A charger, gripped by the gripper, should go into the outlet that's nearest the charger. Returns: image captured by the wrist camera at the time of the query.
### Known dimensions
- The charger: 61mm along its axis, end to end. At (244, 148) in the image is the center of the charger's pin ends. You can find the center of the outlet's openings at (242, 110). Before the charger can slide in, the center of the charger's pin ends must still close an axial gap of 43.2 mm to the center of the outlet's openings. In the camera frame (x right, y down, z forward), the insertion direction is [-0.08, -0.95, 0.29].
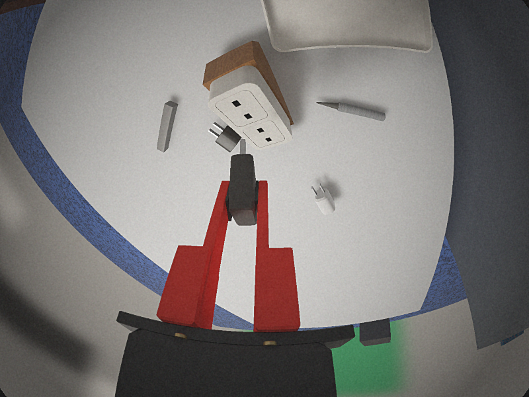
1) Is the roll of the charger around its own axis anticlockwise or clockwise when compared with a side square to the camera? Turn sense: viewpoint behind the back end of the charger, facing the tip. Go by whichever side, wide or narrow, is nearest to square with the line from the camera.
Anticlockwise

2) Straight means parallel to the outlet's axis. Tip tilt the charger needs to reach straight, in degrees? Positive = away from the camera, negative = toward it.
-5°

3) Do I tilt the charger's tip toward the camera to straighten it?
Yes.

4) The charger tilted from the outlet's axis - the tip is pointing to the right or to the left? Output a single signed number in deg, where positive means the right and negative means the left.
+3

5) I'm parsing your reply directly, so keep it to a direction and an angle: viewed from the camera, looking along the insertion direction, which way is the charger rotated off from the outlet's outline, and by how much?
clockwise 24°

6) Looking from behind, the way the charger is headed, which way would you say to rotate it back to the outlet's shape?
Counterclockwise.

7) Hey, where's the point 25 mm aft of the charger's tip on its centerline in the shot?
(244, 174)

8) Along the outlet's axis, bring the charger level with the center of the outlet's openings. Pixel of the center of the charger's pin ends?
(243, 110)
